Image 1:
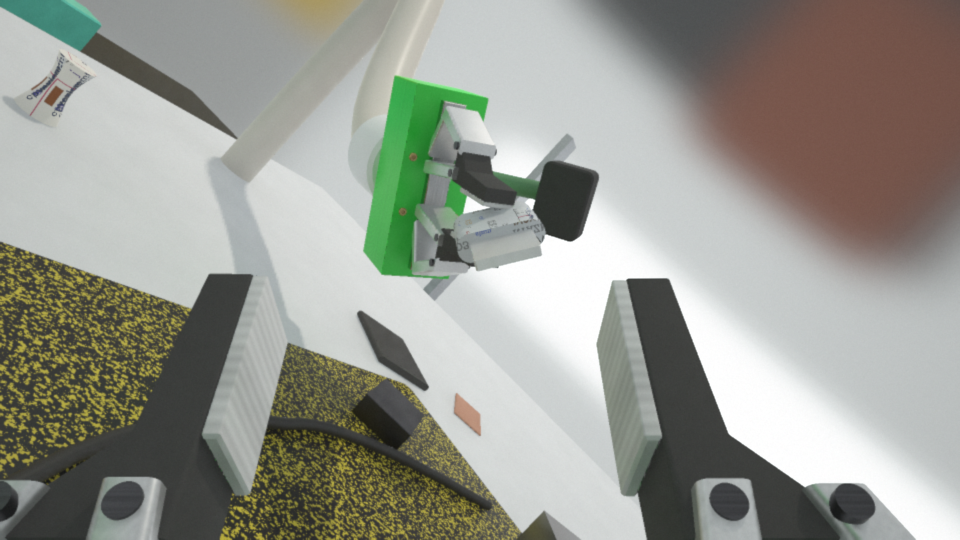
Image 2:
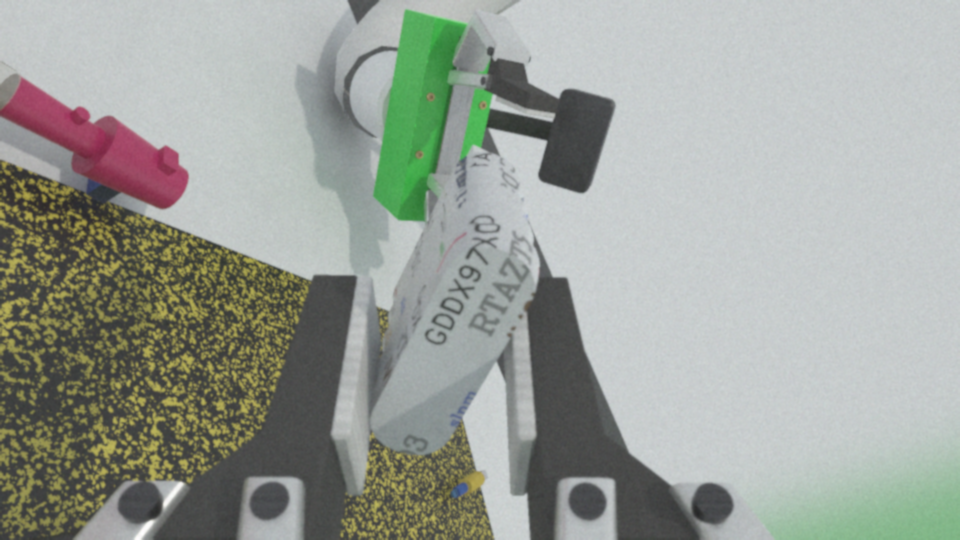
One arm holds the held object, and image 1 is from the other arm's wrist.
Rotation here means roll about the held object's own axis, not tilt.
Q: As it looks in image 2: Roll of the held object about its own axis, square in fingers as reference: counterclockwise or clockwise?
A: Clockwise
